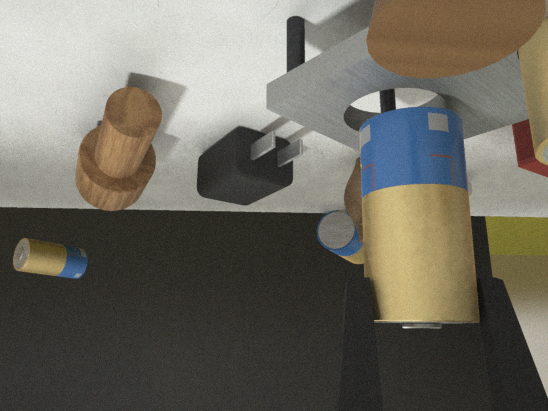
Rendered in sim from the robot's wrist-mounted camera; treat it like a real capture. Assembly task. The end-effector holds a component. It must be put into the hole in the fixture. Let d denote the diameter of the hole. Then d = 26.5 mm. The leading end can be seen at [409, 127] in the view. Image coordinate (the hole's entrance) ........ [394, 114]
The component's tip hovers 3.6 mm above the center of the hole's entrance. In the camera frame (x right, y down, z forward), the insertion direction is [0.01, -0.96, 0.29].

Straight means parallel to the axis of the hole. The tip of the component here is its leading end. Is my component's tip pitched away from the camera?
No.
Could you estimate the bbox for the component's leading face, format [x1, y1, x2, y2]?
[359, 105, 461, 144]
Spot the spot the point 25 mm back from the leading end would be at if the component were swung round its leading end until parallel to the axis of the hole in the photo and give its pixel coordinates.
[416, 218]
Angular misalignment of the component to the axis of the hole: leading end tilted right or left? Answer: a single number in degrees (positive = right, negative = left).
1
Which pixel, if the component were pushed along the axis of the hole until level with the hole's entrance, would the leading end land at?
[408, 114]
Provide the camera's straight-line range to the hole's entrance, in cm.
13.6 cm
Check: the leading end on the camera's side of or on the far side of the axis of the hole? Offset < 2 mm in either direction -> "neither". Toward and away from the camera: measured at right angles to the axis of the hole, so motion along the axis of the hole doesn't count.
neither
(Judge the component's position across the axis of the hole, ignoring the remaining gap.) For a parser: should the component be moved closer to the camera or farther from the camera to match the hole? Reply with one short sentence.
It should be moved closer to the camera.
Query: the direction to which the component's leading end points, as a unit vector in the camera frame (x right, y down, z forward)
[0.01, -0.97, 0.24]
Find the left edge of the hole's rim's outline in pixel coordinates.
[344, 119]
